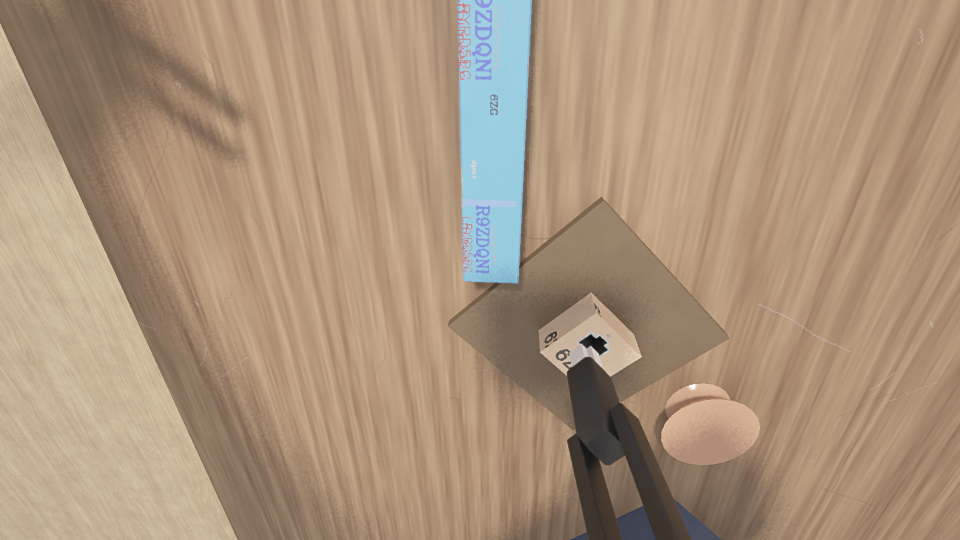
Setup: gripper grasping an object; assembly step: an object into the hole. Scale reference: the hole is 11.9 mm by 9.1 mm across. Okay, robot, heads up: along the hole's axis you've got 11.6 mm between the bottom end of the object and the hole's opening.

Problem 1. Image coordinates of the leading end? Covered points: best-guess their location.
(584, 357)

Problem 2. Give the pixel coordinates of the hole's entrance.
(593, 346)

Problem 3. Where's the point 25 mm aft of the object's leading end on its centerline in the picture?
(592, 390)

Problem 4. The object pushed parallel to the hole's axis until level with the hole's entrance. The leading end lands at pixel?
(581, 340)

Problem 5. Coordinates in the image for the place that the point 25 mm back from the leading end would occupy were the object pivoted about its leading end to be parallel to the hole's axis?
(592, 401)

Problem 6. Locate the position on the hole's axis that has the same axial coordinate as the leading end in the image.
(597, 363)

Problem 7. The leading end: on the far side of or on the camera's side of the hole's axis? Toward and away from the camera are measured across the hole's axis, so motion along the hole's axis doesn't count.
Camera's side

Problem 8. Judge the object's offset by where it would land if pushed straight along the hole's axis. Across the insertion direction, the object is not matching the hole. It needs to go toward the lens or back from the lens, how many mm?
Back from the lens, 4.3 mm.

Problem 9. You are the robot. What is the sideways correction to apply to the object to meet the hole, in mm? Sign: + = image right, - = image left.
+4.7 mm

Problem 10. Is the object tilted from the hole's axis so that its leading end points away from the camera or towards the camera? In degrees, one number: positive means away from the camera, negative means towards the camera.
11

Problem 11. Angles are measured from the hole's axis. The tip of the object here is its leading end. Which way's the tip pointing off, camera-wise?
Away from the camera.

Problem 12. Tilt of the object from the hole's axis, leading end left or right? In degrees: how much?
2° left
